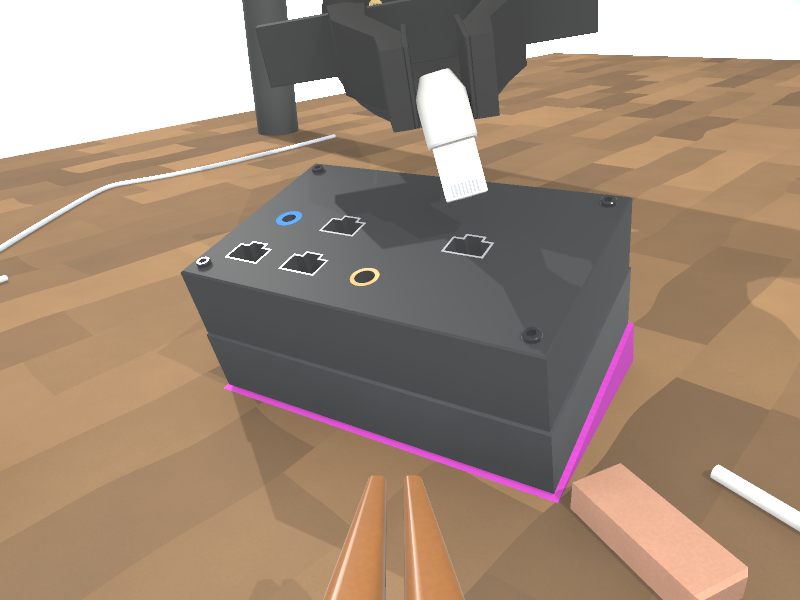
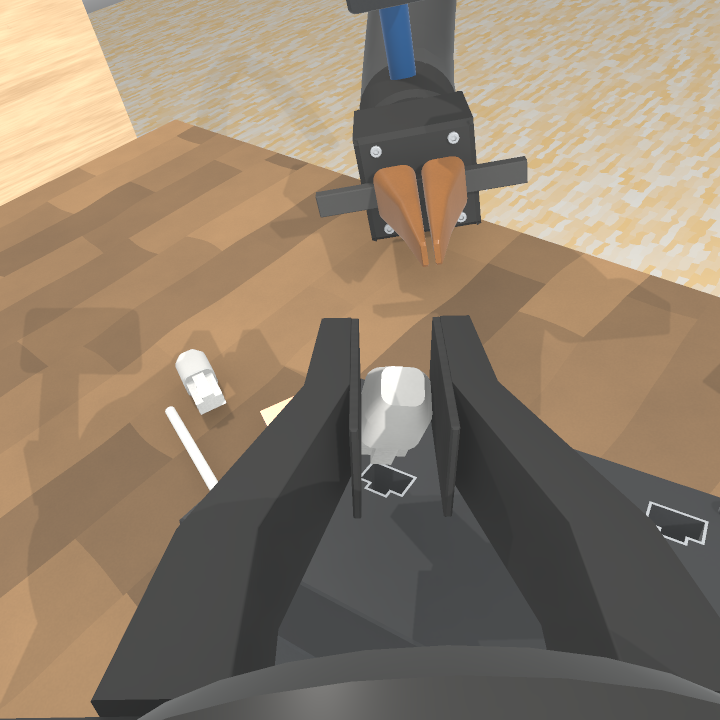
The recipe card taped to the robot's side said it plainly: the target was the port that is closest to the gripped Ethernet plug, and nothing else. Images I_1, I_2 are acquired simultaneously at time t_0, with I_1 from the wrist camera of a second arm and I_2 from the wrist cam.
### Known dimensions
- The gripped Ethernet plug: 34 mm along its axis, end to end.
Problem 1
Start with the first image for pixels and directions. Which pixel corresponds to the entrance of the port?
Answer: (467, 247)
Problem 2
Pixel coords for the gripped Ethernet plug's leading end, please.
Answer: (467, 196)
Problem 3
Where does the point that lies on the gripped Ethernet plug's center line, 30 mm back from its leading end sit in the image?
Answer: (438, 89)
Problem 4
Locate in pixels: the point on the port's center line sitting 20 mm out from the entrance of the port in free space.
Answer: (459, 185)
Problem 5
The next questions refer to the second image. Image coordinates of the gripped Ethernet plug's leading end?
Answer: (380, 442)
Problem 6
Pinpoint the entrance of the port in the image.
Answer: (387, 478)
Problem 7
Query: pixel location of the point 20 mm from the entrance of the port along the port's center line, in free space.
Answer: (387, 416)
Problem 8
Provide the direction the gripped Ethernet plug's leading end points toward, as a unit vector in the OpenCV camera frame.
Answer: [-0.10, 0.45, 0.89]
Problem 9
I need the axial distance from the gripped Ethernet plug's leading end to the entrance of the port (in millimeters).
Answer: 14.4 mm
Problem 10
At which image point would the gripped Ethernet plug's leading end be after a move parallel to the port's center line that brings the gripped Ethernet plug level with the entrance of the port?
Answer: (380, 486)
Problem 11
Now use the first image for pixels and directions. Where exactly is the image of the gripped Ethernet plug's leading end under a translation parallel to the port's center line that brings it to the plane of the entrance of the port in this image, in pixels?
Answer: (472, 240)
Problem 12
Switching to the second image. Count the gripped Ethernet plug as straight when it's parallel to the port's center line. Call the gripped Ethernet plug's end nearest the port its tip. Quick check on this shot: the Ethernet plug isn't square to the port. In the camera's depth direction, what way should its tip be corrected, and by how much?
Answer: Toward the camera, 31°
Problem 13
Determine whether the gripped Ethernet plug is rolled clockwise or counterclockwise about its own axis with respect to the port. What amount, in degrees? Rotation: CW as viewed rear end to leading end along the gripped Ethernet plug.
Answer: Counterclockwise, 31°
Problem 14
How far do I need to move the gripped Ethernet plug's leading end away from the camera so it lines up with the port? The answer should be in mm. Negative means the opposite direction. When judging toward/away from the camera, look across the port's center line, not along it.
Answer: 3.1
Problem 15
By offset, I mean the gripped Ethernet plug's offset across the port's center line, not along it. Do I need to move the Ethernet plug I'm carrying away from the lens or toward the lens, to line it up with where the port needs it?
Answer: I need to move it away from the lens.
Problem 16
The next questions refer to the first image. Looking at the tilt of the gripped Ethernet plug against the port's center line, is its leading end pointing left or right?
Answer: Right
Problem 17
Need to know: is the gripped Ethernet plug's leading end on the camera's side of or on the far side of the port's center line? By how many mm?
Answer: Far side, 3.1 mm
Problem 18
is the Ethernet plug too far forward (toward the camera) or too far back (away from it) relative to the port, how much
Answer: too far back, 3.1 mm
